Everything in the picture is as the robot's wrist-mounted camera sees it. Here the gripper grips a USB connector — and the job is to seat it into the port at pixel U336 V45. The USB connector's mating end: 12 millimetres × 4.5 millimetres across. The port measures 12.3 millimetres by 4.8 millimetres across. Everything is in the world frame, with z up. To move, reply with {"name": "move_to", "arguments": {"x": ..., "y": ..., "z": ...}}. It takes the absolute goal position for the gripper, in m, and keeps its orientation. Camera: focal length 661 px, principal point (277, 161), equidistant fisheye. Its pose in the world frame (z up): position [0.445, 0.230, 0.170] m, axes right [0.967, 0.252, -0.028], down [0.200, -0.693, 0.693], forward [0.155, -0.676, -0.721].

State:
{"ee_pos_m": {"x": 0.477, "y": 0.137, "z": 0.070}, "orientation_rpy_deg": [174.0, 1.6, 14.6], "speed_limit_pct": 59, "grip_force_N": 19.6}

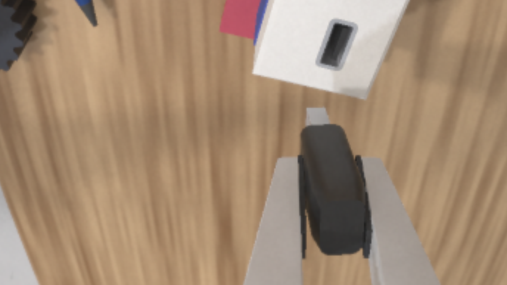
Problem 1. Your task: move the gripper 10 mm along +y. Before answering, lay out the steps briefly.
Now at {"x": 0.477, "y": 0.137, "z": 0.070}
Move by {"x": 0.000, "y": 0.010, "z": 0.000}
x: 0.477 + 0.000 = 0.477
y: 0.137 + 0.010 = 0.147
z: 0.070 + 0.000 = 0.070
Final answer: {"name": "move_to", "arguments": {"x": 0.477, "y": 0.147, "z": 0.070}}

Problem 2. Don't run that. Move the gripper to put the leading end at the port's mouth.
{"name": "move_to", "arguments": {"x": 0.478, "y": 0.153, "z": 0.056}}
